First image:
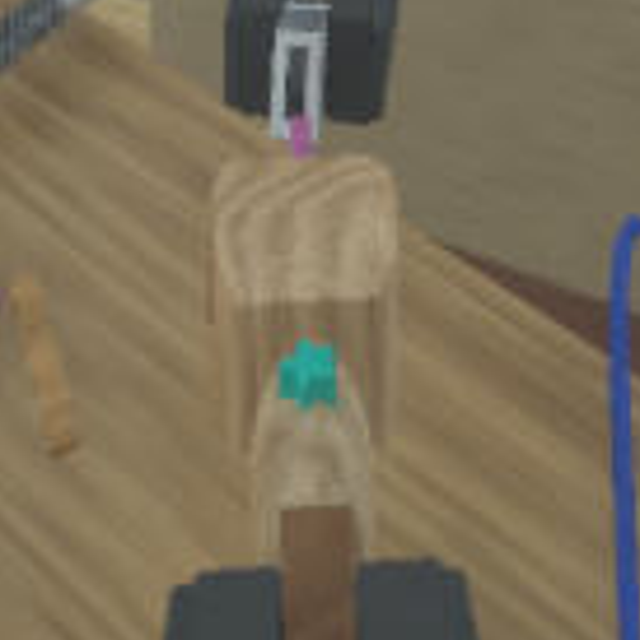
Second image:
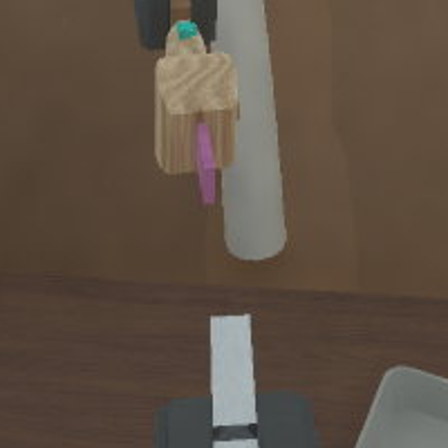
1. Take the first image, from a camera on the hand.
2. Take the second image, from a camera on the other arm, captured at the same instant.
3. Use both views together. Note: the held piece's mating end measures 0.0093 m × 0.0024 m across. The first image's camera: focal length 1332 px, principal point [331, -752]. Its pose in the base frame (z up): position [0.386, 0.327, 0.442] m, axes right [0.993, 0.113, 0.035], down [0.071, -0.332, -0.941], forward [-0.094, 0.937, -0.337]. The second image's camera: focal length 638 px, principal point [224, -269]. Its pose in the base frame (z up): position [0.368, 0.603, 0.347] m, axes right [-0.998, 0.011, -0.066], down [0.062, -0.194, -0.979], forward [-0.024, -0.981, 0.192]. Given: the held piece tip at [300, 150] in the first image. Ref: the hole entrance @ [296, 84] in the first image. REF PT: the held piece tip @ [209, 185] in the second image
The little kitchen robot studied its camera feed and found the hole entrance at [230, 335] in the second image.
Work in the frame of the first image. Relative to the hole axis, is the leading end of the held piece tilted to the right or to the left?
left

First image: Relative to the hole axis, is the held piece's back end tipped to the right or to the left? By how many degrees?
right, 11.3°

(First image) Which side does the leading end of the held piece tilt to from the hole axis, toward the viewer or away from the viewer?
toward
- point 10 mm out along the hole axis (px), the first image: [289, 107]
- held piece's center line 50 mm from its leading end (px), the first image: [313, 529]
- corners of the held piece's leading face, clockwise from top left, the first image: [290, 115], [308, 115], [309, 184], [291, 185]
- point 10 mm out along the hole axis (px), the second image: [227, 270]
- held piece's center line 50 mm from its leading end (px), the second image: [183, 44]
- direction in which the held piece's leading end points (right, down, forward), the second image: [0.17, 0.14, -0.97]
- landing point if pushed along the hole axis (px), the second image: [213, 336]
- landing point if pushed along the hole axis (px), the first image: [316, 86]

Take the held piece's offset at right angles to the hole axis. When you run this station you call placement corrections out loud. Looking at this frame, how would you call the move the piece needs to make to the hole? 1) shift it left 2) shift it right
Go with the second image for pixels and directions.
2
